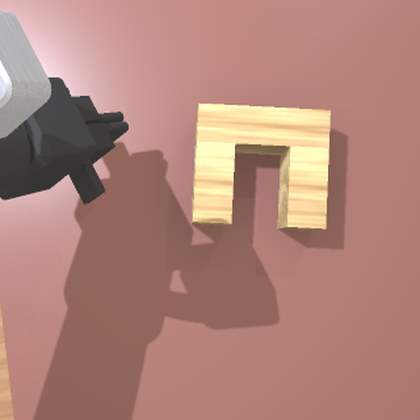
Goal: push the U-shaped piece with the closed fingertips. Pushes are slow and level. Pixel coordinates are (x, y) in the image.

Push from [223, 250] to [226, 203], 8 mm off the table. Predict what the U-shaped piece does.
It slides, and turns clockwise by about 15° (seen from above).

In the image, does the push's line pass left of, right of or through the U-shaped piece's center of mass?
Left of it

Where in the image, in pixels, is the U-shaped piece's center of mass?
[258, 162]

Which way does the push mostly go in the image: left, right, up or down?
up
